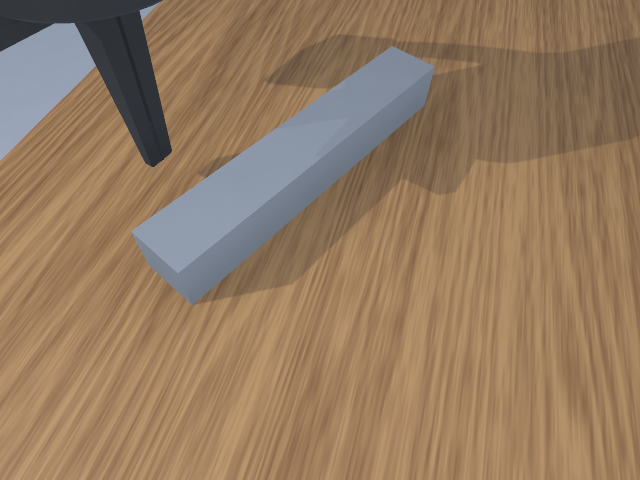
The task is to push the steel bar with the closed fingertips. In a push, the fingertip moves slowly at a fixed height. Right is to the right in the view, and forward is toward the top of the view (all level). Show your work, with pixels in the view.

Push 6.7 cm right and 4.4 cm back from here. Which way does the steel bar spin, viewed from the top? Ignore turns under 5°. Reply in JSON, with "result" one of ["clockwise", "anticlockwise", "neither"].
Center of mass: (307, 155)
Path: (159, 158) to (281, 226)
Looking along the push, its line passes 4.7 cm right of the center of mass.
Pushing on the right turns it counterclockwise.
Answer: {"result": "anticlockwise"}
